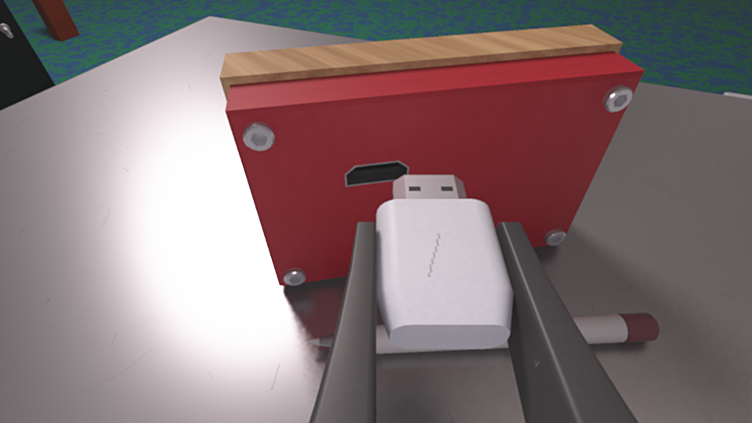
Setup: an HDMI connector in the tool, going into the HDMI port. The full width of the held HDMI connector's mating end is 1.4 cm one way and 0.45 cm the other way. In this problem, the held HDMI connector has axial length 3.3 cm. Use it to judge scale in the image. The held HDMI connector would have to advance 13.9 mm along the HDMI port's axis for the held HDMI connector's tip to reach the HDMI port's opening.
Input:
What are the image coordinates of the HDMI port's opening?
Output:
[377, 173]
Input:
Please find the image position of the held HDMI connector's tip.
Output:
[427, 182]
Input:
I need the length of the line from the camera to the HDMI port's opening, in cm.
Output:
9.3 cm
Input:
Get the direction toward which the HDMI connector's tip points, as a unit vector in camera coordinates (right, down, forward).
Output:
[0.00, -0.71, 0.71]
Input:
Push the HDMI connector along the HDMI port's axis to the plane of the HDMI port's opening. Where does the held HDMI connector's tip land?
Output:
[411, 144]
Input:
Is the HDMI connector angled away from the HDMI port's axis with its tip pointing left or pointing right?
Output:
right
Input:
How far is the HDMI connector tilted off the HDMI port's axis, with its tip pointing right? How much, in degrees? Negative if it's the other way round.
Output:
11
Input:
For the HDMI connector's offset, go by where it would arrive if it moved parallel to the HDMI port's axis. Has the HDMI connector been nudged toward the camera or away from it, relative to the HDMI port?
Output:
Toward it
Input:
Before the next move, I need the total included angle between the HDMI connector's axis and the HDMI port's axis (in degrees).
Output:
11
